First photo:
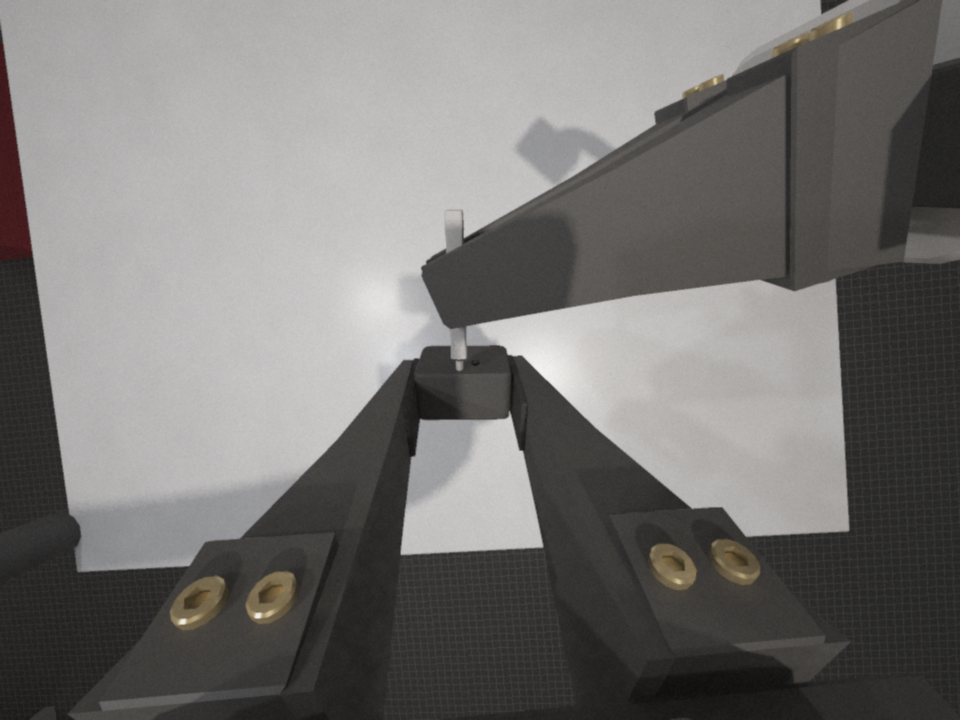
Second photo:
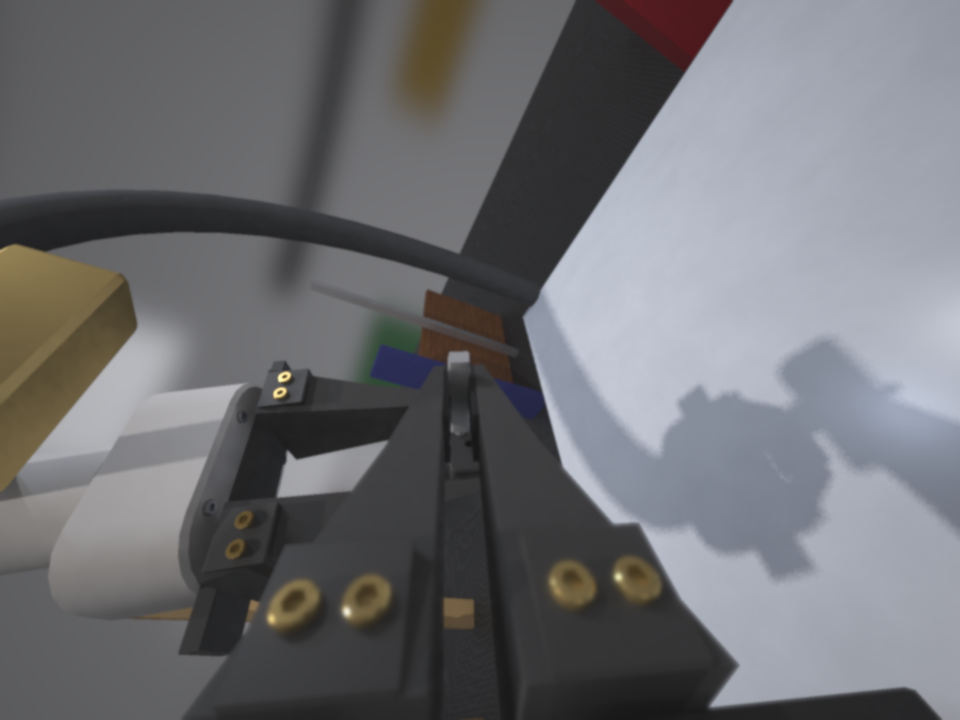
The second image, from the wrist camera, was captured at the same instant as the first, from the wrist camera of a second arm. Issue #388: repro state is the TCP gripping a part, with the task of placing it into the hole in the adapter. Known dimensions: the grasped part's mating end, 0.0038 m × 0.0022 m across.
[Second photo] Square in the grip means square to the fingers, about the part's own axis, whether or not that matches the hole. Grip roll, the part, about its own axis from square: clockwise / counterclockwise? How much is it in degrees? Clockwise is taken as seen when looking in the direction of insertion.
0°

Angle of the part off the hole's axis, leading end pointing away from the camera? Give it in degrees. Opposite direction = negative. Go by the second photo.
0

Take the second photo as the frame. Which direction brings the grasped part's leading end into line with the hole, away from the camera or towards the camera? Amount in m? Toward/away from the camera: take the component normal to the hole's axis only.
0.005 m towards

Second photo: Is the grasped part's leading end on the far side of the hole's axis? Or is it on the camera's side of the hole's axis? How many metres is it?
0.005 m to the far side
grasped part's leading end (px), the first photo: [459, 367]
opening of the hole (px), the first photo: [475, 362]
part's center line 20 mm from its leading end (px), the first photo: [457, 303]
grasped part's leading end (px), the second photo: [460, 433]
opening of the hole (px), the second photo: [469, 443]
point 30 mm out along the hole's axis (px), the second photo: [471, 397]
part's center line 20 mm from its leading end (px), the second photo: [459, 403]
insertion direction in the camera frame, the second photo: [-0.04, 0.67, 0.74]
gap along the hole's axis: 0.000 m
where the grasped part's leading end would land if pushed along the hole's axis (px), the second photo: [460, 433]
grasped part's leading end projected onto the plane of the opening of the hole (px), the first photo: [459, 368]

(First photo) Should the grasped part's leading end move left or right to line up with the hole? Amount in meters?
0.005 m right

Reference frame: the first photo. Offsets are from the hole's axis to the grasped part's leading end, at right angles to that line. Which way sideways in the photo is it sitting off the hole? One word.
left
